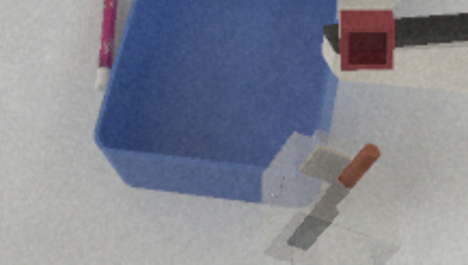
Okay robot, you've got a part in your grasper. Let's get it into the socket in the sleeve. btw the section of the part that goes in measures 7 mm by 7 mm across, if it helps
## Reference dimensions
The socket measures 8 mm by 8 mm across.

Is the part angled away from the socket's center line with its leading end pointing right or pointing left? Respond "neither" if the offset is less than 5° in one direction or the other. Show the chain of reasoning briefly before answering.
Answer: Leading end at (324, 146)
20 mm back along its center line: (330, 227)
If it were straight, that would be at (325, 218)
The difference has a component of 3.6 px right
At about 5.9 px/mm, that's 3.6 / 5.9 = 0.6 mm
Its rear end leans asin(0.6 / 20) = 2° that way, so its leading end points left
Answer: neither
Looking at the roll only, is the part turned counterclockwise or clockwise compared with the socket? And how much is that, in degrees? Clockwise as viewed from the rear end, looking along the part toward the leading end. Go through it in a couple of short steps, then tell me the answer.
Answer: Across its leading end, its midline runs from (307, 140) to (340, 152)
Matched to the socket, that would run from (305, 147) to (342, 145)
So it's rolled about 31° clockwise
Answer: 31° clockwise
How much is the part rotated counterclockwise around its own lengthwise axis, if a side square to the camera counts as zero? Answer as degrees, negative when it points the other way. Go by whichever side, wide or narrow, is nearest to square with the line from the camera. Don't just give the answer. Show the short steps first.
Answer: Across its leading end, its midline runs from (307, 140) to (340, 152)
Square to the camera, that would run from (305, 147) to (342, 145)
So it's rolled about 33° clockwise
Answer: -33
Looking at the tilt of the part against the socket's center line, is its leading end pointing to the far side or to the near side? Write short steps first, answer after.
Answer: If it were straight, the part would be seen about 38° from end-on
It's seen about 44° from end-on
Its rear end leans 44 - 38 = 6° to the far side, so its leading end points to the near side
Answer: Near side
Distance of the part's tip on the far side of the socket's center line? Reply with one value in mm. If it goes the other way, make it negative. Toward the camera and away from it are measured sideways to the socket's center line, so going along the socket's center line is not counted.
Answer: 4.3
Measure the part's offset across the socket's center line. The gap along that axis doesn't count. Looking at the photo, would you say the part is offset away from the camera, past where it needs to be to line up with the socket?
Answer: Yes
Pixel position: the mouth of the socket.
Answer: (367, 49)
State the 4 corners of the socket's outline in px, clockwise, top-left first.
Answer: (348, 33), (387, 32), (386, 65), (348, 65)
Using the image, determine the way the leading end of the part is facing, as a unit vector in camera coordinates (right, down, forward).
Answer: [-0.04, -0.81, 0.58]
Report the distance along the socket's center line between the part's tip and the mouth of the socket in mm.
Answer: 27.1 mm
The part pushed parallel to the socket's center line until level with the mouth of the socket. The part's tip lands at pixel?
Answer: (322, 69)
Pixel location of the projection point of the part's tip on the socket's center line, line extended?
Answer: (376, 124)
